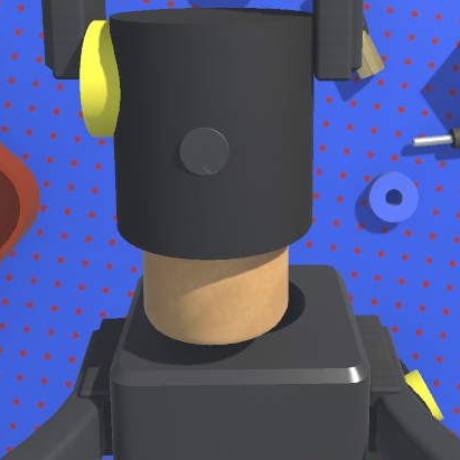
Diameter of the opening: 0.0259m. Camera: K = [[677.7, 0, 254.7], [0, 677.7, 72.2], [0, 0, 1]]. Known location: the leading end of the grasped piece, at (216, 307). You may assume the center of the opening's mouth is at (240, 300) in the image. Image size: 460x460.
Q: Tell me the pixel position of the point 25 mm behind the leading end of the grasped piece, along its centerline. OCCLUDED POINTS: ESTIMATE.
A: (214, 172)
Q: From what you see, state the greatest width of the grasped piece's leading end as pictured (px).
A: 136
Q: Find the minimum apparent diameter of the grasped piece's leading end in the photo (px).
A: 69
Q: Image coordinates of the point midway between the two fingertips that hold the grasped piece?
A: (205, 72)
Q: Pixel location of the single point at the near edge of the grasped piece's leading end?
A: (215, 344)
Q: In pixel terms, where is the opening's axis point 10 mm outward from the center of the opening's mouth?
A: (239, 253)
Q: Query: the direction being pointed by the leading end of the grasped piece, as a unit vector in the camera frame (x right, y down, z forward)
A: [0.00, 0.99, 0.16]
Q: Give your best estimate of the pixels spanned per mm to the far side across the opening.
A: 2.6
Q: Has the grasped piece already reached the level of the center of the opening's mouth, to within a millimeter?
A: no
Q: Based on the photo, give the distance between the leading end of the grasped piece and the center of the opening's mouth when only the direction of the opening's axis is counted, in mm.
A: 5.6
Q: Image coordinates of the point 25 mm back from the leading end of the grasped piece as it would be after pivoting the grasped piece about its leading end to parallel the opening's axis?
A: (214, 173)
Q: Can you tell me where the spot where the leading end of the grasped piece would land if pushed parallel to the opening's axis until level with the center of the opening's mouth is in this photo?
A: (217, 335)
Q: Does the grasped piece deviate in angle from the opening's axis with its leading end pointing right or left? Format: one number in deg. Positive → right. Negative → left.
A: -0.1
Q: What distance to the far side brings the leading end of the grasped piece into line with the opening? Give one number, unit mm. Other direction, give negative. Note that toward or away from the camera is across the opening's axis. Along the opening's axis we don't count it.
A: +12.2
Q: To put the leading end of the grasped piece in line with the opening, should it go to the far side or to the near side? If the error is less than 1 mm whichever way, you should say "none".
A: far side
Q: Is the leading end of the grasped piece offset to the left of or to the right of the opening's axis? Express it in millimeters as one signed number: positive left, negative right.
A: +4.5
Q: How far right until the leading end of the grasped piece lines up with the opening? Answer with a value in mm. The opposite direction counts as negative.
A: +4.5
